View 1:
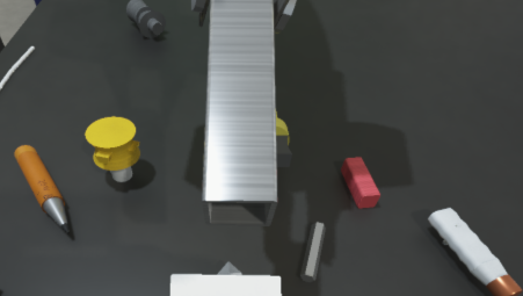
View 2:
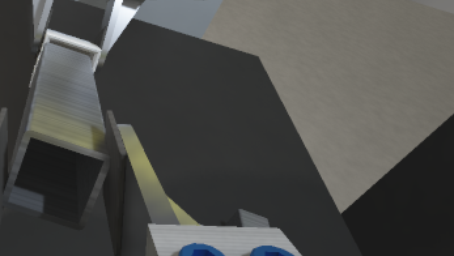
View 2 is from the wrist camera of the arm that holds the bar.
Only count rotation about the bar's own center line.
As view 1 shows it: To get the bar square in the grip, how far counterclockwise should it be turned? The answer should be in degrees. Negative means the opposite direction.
-17.6
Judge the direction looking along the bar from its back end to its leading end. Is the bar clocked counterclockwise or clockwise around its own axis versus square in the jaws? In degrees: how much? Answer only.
17.6 degrees clockwise
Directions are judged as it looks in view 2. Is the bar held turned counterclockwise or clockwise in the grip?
clockwise
